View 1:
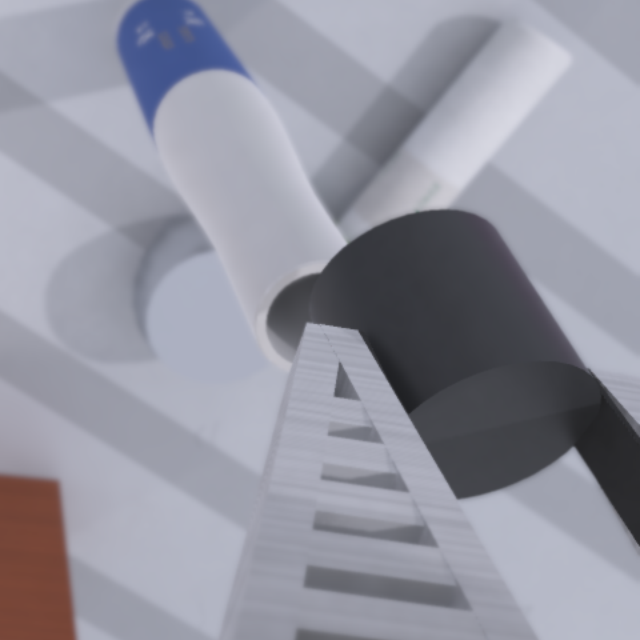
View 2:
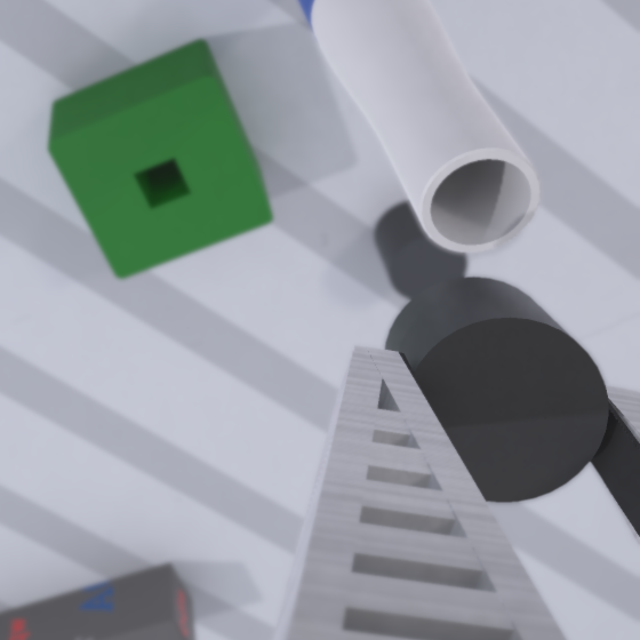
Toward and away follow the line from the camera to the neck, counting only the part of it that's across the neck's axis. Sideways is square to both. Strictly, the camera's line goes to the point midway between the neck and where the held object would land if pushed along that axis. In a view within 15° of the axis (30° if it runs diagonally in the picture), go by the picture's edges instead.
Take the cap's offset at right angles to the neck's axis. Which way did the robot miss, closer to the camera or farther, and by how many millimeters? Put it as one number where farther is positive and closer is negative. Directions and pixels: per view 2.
+7.6 mm
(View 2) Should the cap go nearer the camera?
Yes
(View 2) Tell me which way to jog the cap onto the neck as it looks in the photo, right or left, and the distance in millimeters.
Right, 8.4 millimeters
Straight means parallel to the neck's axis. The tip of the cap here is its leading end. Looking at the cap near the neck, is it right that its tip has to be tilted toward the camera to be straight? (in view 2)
Yes
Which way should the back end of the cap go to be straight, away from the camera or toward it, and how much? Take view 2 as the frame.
Away from the camera, 22 degrees.
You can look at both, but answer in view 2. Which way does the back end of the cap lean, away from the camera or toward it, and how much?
Toward the camera, 22 degrees.
